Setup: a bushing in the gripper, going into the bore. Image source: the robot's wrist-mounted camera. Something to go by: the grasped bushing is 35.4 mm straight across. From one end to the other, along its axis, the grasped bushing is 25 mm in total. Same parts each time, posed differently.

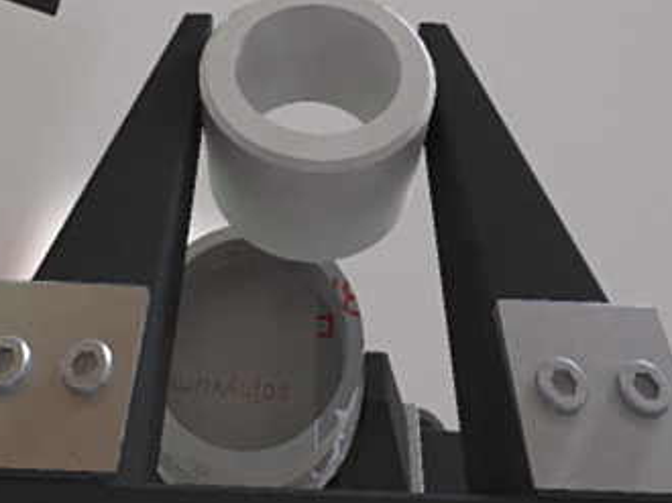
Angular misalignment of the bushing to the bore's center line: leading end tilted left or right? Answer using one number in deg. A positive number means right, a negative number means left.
0.6
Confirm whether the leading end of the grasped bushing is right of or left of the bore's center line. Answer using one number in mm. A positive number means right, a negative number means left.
9
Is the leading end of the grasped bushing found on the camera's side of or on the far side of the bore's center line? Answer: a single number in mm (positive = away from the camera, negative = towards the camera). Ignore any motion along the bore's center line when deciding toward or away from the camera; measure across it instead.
16
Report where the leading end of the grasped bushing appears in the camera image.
(310, 160)
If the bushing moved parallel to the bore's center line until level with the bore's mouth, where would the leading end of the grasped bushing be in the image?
(302, 246)

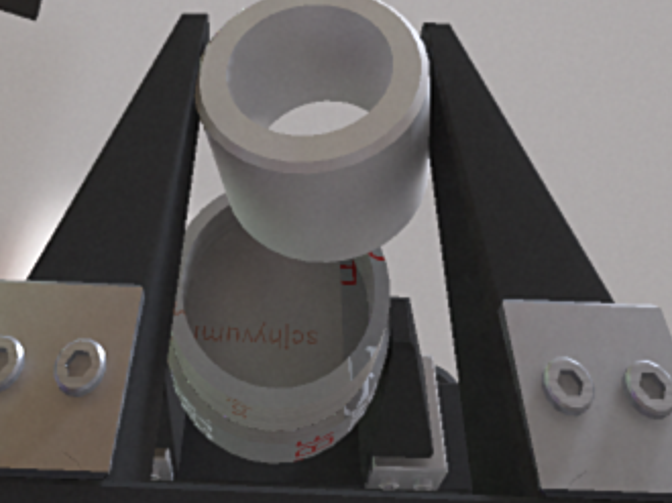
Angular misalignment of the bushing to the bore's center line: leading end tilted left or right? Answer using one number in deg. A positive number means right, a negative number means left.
9.2
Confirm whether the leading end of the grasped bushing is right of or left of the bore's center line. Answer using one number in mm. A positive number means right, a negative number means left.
6
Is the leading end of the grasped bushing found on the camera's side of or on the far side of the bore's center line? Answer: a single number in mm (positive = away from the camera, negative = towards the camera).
9
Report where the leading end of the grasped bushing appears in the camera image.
(325, 160)
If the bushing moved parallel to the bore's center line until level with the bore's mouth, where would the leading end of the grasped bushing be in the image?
(316, 236)

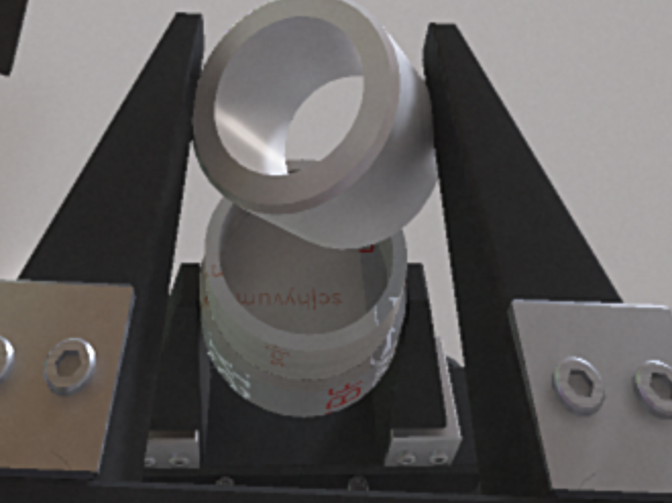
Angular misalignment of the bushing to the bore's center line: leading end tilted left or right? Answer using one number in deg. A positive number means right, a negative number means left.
24.5
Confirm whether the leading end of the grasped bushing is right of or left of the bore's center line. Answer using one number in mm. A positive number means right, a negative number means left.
6
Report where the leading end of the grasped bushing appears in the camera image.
(347, 142)
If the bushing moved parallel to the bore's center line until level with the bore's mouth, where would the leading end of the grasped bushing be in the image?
(334, 244)

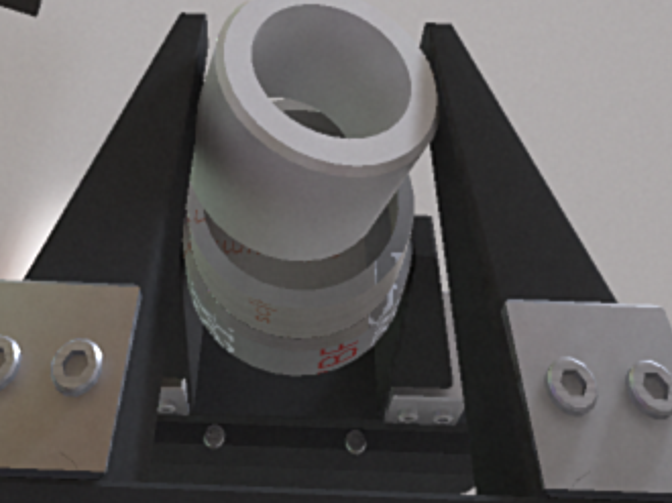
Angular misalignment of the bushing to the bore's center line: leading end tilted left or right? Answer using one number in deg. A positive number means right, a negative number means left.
-13.5
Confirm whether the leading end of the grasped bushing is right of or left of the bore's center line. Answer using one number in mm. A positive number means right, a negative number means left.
-3
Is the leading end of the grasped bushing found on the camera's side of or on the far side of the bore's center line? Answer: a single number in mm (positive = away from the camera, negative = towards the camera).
-1
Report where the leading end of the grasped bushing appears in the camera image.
(287, 158)
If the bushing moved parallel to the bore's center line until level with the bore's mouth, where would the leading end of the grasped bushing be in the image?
(285, 193)

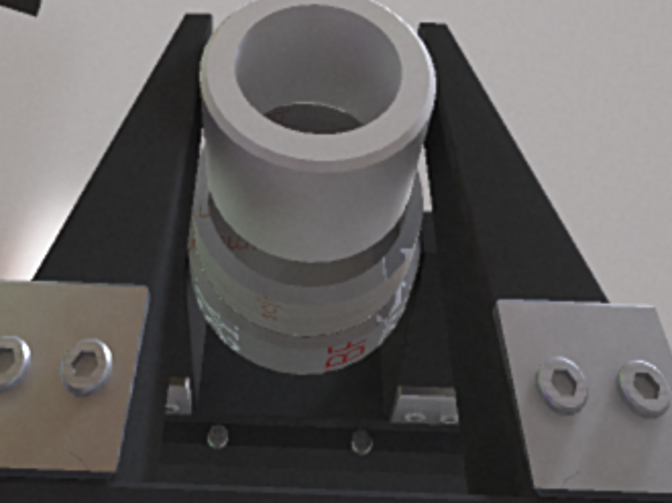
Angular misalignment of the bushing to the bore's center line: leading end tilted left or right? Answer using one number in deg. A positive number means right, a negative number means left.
0.0
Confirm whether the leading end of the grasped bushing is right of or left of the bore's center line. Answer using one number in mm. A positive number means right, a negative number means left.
0
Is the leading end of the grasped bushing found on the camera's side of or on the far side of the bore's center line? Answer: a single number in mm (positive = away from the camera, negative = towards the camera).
0
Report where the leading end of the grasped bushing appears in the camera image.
(309, 160)
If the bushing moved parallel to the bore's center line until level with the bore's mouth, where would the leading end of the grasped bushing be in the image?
(307, 185)
